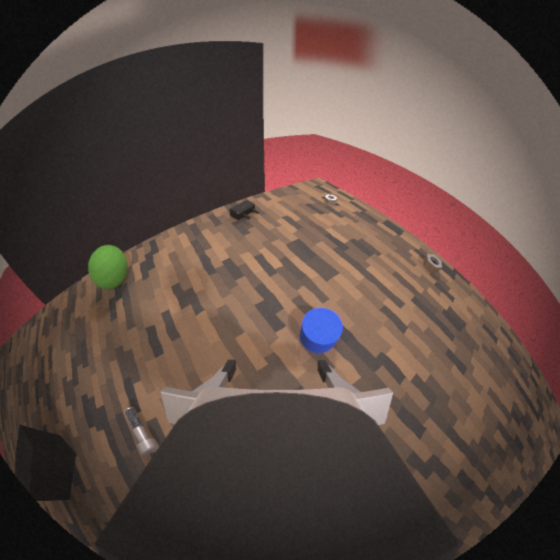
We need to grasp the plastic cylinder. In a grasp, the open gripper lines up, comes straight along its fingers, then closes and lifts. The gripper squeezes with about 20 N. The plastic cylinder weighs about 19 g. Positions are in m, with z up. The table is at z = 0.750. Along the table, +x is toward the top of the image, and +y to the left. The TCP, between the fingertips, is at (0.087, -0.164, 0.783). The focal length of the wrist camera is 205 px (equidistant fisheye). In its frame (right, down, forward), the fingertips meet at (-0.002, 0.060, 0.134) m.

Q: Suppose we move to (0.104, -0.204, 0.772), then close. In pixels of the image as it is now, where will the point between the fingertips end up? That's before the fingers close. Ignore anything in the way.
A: (327, 347)

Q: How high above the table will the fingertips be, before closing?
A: 0.022 m

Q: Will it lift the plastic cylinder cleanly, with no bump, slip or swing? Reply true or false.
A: false

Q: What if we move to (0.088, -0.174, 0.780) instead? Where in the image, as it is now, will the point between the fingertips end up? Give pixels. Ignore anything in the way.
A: (289, 364)

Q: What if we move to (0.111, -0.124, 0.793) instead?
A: (220, 327)

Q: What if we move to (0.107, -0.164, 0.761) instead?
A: (276, 349)

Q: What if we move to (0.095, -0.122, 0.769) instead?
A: (222, 358)
